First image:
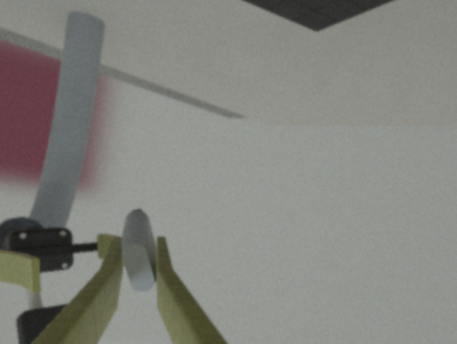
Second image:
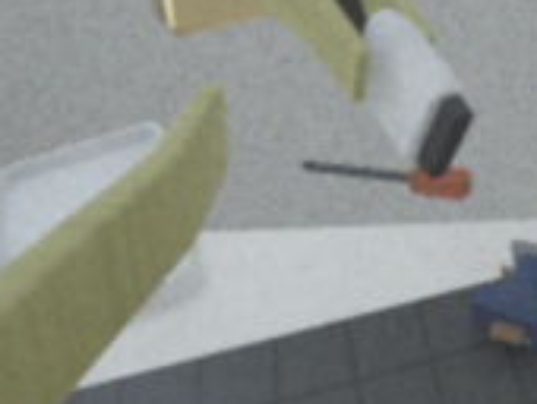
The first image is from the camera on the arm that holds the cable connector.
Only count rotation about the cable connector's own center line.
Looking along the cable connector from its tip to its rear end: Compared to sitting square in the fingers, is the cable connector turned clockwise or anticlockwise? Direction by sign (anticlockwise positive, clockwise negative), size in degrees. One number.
-13
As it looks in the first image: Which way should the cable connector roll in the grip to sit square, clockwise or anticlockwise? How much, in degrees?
Clockwise, 13 degrees
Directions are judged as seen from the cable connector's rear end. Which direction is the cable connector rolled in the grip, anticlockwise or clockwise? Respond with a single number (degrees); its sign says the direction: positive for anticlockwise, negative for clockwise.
13
